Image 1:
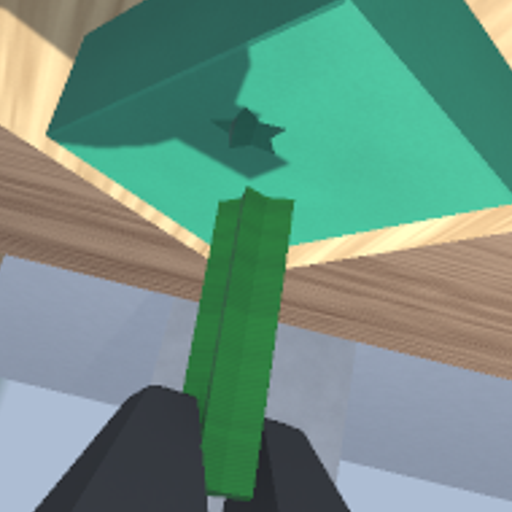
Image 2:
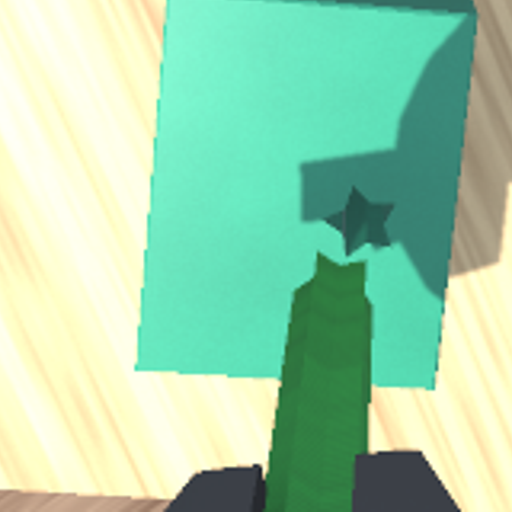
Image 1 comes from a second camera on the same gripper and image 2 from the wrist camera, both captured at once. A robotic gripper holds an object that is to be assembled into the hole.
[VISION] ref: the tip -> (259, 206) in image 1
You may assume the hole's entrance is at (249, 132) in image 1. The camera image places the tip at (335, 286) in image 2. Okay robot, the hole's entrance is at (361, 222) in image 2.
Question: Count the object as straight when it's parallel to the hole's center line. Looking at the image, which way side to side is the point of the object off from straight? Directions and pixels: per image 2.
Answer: Right
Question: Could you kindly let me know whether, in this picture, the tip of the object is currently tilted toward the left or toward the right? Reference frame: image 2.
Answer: The tip is tilted toward the right.
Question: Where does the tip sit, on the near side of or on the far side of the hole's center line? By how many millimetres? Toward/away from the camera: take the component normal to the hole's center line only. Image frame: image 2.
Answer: 1.7 mm to the far side
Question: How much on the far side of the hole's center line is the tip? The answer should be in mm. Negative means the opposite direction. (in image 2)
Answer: 1.7
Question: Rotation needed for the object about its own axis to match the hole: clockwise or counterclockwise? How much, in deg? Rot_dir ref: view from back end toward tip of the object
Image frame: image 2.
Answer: 13° clockwise
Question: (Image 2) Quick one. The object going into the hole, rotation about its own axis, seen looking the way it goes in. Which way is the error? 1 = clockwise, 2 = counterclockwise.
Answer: 2
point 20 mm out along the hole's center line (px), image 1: (221, 244)
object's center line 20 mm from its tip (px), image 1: (239, 332)
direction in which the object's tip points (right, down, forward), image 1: [0.15, -0.90, 0.42]
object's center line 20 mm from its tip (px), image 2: (325, 406)
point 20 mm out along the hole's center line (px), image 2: (364, 316)
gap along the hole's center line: 11.9 mm
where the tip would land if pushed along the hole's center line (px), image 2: (336, 233)
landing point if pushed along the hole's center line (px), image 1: (274, 142)
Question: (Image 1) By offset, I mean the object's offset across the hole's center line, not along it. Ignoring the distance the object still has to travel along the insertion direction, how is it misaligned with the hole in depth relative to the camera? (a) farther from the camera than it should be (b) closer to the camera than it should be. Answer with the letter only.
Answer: a
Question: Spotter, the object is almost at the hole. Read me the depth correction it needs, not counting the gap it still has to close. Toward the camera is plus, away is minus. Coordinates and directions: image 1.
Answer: +1.1 mm
